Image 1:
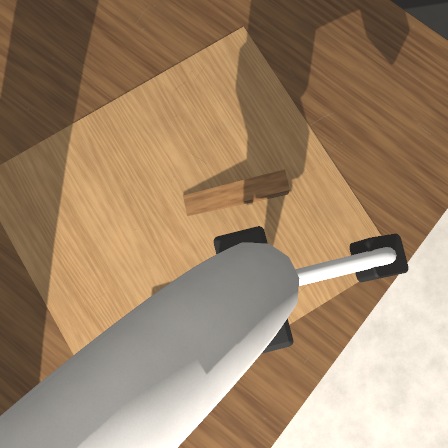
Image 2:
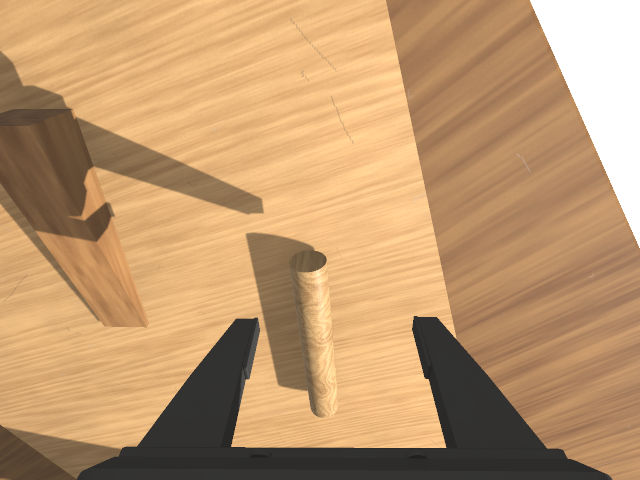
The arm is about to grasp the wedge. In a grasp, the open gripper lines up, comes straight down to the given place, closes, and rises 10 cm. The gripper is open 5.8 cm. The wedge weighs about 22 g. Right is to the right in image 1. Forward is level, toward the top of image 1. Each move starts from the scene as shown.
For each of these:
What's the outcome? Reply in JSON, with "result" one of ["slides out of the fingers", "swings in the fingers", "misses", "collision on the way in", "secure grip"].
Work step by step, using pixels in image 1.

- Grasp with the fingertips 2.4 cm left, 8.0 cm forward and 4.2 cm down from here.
Open fingertips: (220, 199) and (232, 249)
Their height above the table: 0.2 cm
Way in: a finger hits the wedge at (222, 196).
Answer: {"result": "collision on the way in"}

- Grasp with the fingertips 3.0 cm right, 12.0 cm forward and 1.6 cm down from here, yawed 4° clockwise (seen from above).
Open fingertips: (270, 157) and (281, 209)
Their height above the table: 2.8 cm
Way in: clear.
Between the pads: nothing. They close 0.5 cm short of it.
Answer: {"result": "misses"}

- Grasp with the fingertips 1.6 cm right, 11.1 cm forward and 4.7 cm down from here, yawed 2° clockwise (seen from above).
Open fingertips: (256, 173) and (267, 223)
Their height above the table: -0.3 cm
Way in: a finger hits the table at (270, 222).
Answer: {"result": "collision on the way in"}
